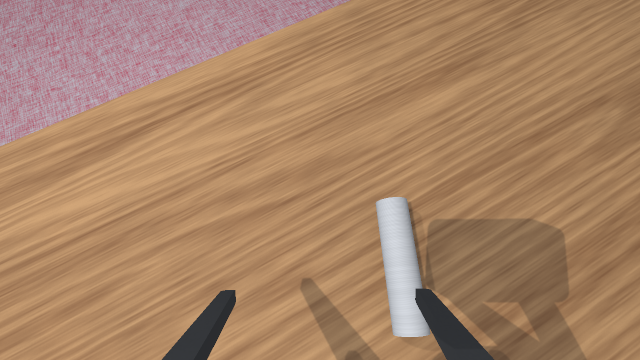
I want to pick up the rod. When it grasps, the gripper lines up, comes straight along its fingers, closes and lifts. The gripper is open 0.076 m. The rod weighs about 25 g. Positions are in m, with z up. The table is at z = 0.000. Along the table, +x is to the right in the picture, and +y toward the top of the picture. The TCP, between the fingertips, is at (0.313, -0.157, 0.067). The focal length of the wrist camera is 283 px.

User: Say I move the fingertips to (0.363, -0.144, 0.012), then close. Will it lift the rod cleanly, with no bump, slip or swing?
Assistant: Yes.

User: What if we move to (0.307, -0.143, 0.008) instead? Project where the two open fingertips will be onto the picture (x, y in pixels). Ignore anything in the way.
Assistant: (256, 268) and (375, 267)

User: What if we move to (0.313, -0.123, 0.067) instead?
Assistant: (243, 216) and (406, 215)

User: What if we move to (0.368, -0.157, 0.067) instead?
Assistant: (366, 295) and (548, 294)

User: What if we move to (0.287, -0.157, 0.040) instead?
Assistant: (201, 294) and (349, 293)
